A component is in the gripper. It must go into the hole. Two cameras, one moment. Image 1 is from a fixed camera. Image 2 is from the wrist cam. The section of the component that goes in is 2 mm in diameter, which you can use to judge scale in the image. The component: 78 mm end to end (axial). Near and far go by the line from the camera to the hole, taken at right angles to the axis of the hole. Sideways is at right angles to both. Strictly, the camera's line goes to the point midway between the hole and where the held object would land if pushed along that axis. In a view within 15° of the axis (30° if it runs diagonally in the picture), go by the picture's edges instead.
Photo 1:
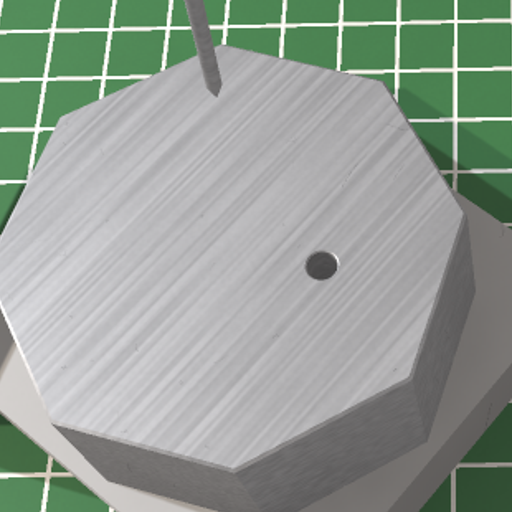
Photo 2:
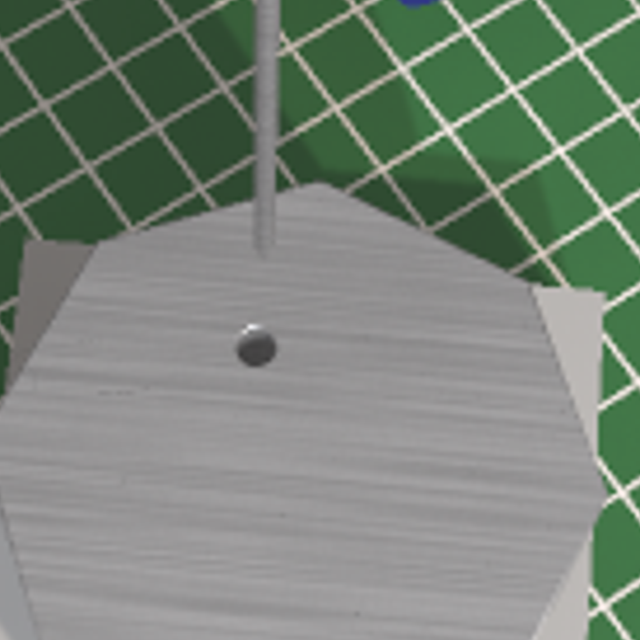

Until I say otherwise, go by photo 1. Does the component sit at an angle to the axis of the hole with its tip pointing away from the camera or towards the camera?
Away
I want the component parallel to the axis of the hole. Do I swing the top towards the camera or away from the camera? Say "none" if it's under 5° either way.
Away
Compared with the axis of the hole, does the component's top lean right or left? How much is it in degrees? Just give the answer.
Right, 4°
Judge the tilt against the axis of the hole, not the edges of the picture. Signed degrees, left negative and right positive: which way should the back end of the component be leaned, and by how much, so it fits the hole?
-4°
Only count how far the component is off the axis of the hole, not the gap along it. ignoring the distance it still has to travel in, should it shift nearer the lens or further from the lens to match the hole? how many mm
nearer the lens, 6.5 mm
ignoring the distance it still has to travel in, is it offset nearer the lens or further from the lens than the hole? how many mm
further from the lens, 6.5 mm
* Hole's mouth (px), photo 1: [322, 265]
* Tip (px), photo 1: [216, 96]
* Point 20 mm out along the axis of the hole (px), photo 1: [300, 201]
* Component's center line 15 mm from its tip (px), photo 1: [201, 33]
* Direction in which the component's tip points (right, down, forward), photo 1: [-0.10, 0.37, 0.93]
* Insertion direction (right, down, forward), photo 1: [0.01, 0.44, 0.90]
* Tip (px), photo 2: [263, 260]
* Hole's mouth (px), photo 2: [256, 346]
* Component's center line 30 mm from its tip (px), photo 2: [266, 58]
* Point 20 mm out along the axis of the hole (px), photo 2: [256, 271]
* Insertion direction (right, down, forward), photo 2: [-0.03, 0.26, 0.96]
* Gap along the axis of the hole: 40.4 mm
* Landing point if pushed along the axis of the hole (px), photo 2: [262, 414]
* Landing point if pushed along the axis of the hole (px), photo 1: [274, 241]
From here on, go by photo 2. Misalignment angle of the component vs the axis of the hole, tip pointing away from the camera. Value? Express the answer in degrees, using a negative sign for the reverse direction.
-8
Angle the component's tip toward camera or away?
away
